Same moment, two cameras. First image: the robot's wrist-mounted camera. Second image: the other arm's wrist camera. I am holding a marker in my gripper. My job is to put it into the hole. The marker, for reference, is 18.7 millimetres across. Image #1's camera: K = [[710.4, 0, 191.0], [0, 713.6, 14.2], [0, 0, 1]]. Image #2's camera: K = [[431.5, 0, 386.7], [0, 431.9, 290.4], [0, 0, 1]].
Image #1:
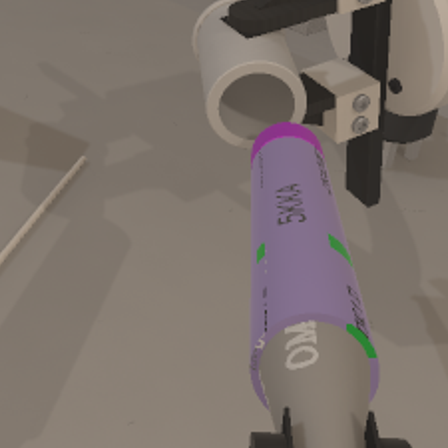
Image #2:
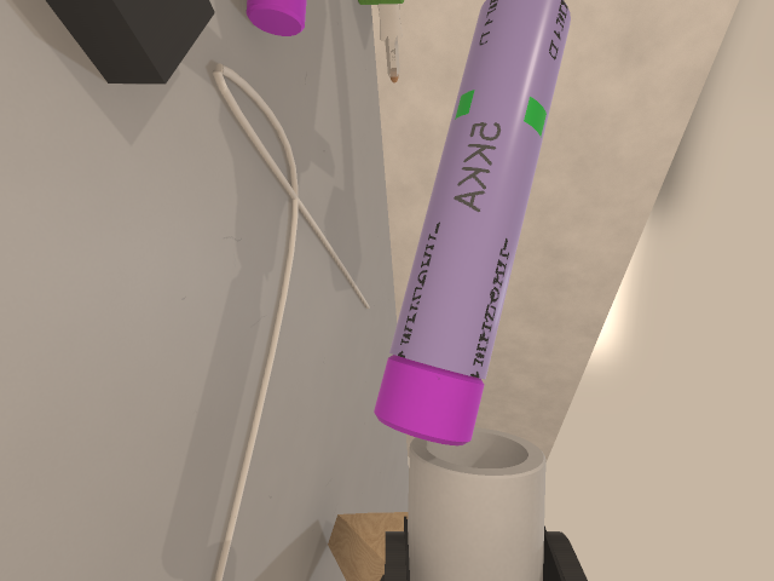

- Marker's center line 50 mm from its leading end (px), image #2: [483, 181]
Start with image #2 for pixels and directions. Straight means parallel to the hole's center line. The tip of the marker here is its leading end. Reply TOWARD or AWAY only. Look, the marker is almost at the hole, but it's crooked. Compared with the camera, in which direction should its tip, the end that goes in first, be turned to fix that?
AWAY
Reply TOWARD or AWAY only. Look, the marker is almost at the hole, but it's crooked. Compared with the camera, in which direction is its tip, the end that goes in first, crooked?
TOWARD
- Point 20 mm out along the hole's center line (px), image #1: [268, 150]
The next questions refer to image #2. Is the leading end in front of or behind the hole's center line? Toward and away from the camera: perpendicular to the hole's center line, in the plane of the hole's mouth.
In front
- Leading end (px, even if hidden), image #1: [286, 155]
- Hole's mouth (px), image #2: [475, 447]
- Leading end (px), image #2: [420, 429]
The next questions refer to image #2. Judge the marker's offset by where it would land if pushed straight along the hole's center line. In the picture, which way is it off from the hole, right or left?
left
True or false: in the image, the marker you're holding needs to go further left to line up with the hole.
False
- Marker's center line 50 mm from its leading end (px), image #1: [298, 249]
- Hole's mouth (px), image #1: [256, 107]
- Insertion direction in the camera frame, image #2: [-0.02, 1.00, 0.01]
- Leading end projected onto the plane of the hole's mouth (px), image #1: [283, 143]
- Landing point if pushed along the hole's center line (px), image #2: [419, 459]
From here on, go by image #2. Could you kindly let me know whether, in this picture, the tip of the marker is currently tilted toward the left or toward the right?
The tip is tilted toward the left.
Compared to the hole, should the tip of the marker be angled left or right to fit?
Right.
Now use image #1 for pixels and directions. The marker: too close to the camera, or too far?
Too far
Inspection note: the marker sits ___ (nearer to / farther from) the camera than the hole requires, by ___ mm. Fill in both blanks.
Farther from, 13.1 mm
